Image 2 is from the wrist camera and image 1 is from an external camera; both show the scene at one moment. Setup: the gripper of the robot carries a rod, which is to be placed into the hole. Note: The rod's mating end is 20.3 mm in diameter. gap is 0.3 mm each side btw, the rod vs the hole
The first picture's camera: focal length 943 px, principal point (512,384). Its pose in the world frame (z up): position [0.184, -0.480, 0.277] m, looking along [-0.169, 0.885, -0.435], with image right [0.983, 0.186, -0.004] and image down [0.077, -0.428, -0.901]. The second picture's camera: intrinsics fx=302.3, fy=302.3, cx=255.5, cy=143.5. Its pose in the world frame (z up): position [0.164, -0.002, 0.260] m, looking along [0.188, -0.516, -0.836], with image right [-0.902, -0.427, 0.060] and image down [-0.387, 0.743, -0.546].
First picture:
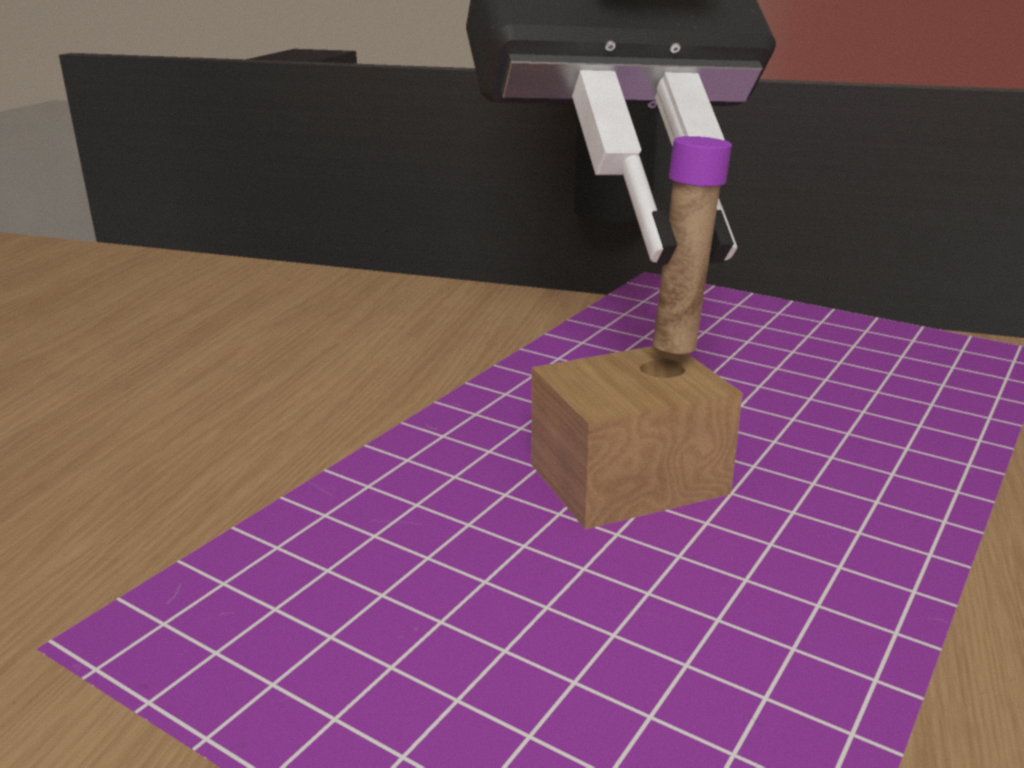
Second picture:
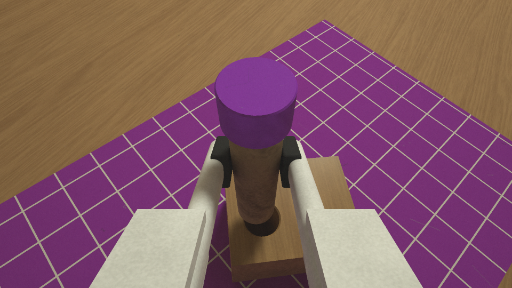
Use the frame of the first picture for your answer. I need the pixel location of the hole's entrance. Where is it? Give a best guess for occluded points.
(662,367)
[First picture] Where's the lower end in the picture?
(673,348)
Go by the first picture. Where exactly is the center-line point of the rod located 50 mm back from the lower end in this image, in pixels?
(687,246)
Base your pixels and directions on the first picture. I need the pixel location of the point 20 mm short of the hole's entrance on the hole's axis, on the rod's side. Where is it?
(665,329)
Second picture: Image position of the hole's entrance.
(261,218)
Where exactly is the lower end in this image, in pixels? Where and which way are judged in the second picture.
(256,207)
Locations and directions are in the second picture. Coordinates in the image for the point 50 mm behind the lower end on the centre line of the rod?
(256,163)
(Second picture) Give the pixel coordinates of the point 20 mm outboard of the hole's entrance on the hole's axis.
(264,205)
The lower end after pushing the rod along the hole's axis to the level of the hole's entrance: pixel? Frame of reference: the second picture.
(254,214)
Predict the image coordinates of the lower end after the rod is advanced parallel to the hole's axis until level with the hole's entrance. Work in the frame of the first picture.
(672,368)
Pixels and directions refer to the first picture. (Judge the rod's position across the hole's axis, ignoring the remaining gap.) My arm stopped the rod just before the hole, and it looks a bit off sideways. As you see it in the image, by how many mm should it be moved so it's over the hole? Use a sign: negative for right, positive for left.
+4.7 mm
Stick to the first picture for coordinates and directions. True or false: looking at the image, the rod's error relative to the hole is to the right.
True
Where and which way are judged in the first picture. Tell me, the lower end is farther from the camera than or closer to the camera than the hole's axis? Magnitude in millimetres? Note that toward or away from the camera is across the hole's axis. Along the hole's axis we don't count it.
closer, 0.5 mm
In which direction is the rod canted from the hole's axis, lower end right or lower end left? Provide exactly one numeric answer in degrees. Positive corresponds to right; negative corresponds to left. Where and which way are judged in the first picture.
-3
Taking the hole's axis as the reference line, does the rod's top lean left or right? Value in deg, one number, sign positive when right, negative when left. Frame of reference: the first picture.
3
